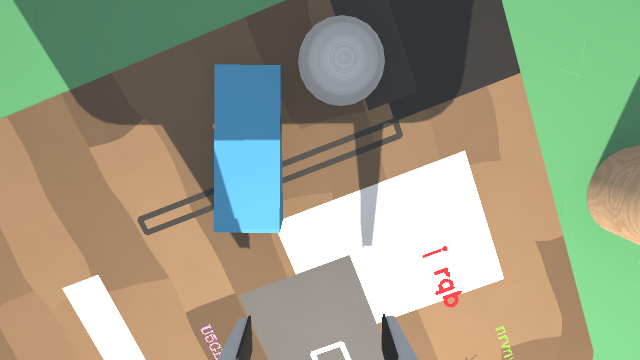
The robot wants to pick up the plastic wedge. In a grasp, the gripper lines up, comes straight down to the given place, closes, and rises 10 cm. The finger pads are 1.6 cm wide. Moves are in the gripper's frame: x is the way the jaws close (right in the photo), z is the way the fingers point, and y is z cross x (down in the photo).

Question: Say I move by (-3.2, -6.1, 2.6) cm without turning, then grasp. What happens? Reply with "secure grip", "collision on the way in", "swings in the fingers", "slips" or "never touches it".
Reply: never touches it
